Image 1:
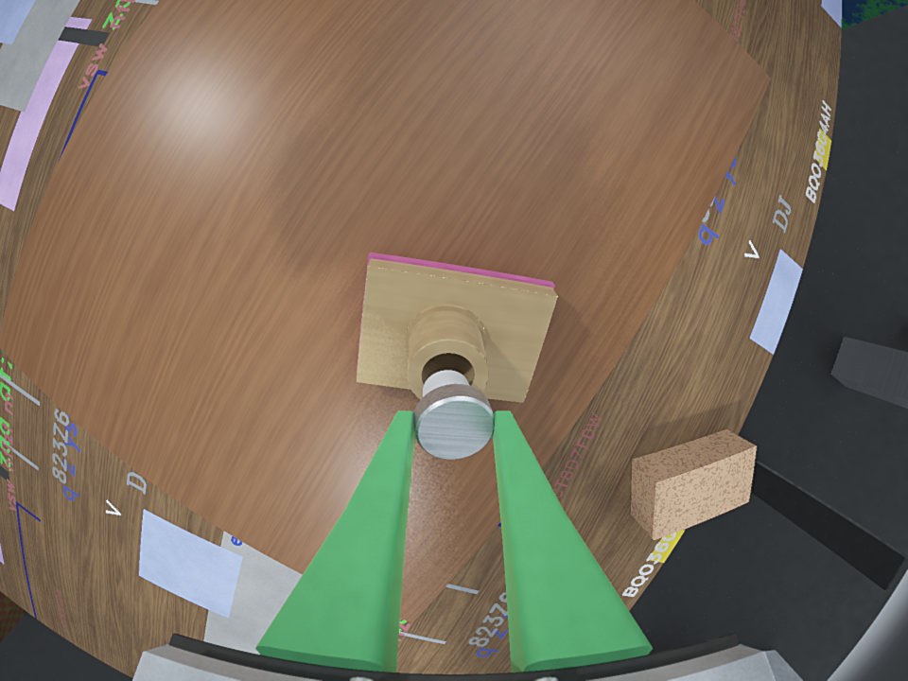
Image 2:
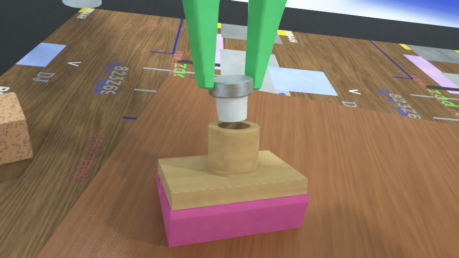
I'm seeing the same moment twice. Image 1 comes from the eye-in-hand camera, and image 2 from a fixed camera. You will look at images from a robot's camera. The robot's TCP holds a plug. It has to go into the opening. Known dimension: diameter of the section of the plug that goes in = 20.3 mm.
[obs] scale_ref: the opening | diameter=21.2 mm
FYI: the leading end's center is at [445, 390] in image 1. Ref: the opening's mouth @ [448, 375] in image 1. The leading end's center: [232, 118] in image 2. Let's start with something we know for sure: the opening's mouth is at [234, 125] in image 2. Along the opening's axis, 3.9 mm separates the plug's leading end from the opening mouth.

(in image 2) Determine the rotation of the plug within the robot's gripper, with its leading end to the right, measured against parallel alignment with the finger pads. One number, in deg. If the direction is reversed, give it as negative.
9
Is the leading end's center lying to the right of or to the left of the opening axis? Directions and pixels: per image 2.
Left
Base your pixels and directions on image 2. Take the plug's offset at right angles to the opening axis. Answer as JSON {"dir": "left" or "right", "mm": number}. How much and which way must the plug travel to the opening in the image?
{"dir": "right", "mm": 1}
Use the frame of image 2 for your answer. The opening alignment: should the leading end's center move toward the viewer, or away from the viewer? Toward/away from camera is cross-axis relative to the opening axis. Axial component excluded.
Toward
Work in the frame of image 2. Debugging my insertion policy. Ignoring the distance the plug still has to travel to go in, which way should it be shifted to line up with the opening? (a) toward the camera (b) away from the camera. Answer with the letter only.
a
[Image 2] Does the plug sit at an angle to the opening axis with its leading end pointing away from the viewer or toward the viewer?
Away
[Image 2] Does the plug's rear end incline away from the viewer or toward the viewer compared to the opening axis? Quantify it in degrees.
4° toward
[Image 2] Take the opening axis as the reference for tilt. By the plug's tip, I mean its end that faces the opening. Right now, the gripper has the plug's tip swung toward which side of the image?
Right
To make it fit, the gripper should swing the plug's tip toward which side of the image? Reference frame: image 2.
Left
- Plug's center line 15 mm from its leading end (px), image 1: [451, 412]
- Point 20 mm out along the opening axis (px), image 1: [450, 406]
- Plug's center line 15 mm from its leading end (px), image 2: [231, 95]
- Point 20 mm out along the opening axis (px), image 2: [234, 94]
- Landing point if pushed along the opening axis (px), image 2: [232, 123]
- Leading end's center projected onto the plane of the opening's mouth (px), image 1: [445, 384]
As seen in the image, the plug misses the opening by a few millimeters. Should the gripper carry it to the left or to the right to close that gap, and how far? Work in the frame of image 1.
To the right, 1 mm
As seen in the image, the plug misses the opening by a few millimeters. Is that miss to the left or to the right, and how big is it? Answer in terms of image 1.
To the left, 1 mm
